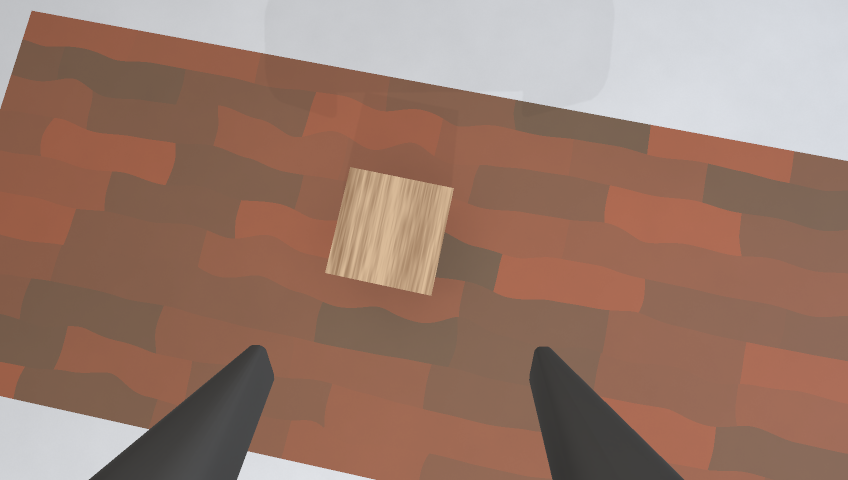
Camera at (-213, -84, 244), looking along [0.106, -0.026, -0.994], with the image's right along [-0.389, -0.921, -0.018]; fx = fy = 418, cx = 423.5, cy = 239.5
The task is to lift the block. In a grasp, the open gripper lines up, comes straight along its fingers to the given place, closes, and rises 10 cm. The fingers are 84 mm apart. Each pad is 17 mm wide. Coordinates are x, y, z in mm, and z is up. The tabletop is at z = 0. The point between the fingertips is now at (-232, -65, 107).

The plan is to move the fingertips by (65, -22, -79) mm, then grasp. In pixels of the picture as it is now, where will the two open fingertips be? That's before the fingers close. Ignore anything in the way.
(323, 201) and (482, 201)

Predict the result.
It's held firmly, and lifts cleanly.

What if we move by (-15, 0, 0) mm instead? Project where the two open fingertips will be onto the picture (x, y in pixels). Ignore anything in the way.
(286, 406) and (551, 408)

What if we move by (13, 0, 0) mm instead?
(256, 324) and (514, 325)

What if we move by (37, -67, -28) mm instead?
(418, 195) and (629, 195)

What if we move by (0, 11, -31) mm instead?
(275, 359) and (488, 360)
